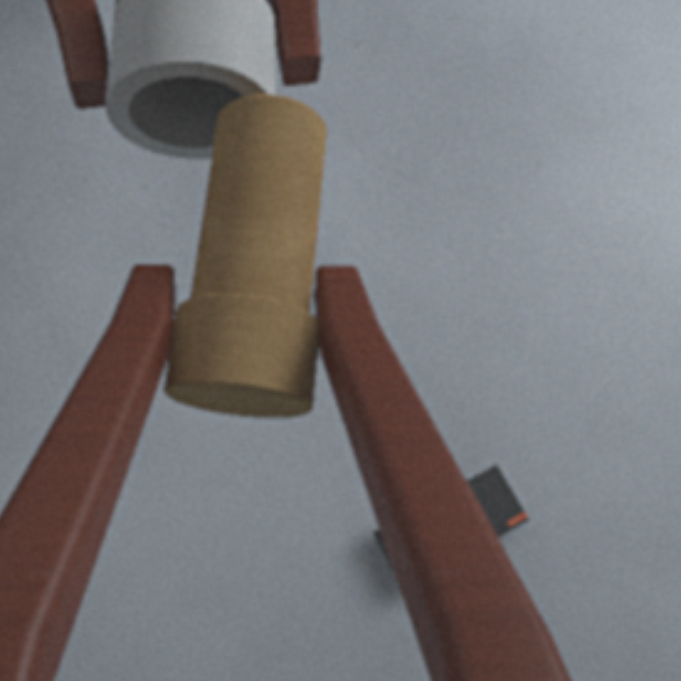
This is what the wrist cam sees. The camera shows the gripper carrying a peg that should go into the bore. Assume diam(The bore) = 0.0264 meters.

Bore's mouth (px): (191, 114)
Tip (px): (272, 121)
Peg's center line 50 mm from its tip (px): (243, 354)
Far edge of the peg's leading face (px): (270, 145)
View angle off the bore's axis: 56°
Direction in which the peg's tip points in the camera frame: [0.11, -0.92, 0.37]
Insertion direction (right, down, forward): [0.00, -0.91, 0.41]
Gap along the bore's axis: 3.0 mm
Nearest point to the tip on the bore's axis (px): (190, 127)
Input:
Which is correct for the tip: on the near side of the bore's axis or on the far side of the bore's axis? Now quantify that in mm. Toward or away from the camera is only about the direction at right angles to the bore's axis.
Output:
Near side, 2.6 mm
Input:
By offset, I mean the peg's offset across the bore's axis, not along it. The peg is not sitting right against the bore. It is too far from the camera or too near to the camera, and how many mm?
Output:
Too near to the camera, by 2.6 mm.
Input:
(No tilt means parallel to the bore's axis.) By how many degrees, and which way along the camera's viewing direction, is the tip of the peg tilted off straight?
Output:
3° toward the camera
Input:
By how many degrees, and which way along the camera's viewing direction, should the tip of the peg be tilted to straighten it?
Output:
3° away from the camera
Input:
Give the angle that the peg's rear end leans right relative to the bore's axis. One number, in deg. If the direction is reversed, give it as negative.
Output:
-7
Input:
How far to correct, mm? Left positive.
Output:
17.1 mm
